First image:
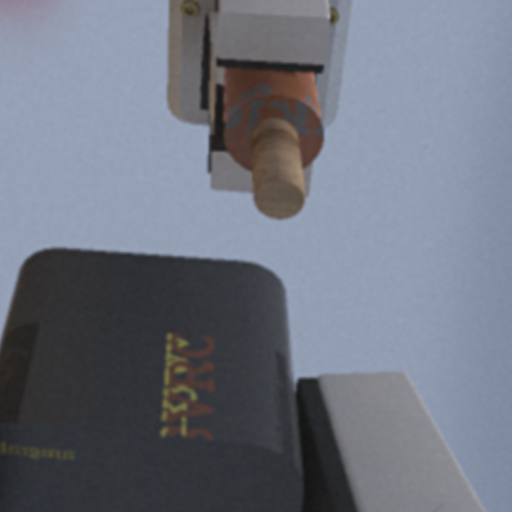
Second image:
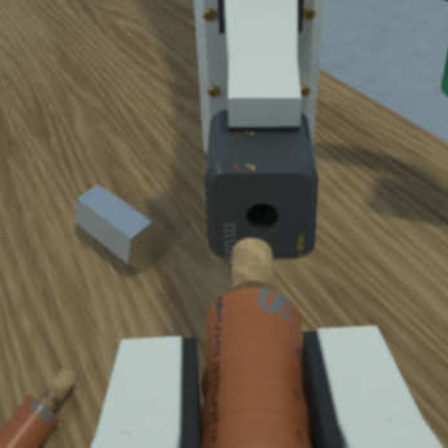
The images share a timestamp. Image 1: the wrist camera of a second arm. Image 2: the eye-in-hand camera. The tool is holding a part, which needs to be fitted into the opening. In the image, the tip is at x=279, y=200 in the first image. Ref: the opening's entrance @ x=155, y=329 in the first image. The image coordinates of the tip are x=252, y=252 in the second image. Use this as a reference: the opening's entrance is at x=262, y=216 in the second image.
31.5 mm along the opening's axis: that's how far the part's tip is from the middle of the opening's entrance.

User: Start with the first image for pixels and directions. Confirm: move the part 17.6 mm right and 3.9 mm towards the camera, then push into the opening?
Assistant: Not yet. That move goes the wrong way. Move the part 17.6 mm left and 3.9 mm towards the camera. Then guide it straight in.
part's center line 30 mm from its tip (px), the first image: x=270, y=97
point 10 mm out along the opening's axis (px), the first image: x=159, y=274
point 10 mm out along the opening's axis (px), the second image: x=263, y=243
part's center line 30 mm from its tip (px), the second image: x=254, y=387
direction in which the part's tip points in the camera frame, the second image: [0.04, -0.46, 0.89]
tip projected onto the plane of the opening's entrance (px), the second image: x=250, y=160
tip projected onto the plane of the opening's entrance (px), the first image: x=293, y=357
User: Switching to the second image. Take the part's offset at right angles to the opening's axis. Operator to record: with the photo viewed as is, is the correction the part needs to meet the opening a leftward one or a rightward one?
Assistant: Rightward
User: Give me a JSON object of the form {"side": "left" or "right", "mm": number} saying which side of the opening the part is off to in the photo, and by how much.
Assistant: {"side": "left", "mm": 2.6}
